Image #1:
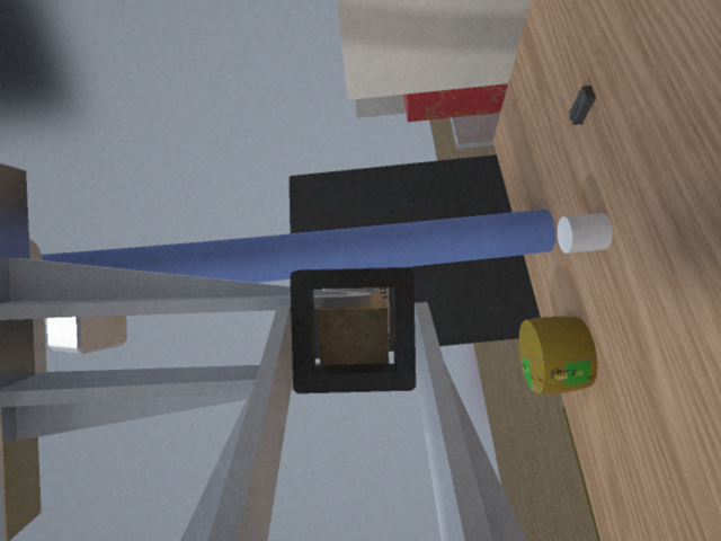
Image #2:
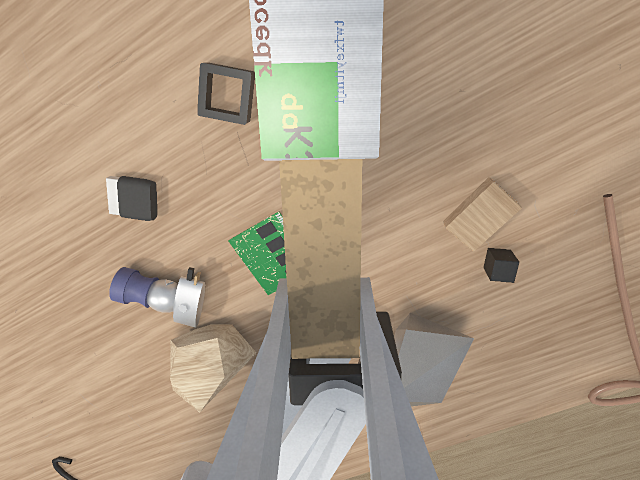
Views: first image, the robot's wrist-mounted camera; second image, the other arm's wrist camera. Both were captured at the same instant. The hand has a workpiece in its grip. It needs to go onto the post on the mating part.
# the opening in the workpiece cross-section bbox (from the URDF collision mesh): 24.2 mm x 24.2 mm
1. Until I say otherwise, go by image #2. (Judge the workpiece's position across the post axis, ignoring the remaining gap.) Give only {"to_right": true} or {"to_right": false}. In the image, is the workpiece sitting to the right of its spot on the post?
{"to_right": true}

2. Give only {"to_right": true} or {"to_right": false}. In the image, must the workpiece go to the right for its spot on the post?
{"to_right": false}
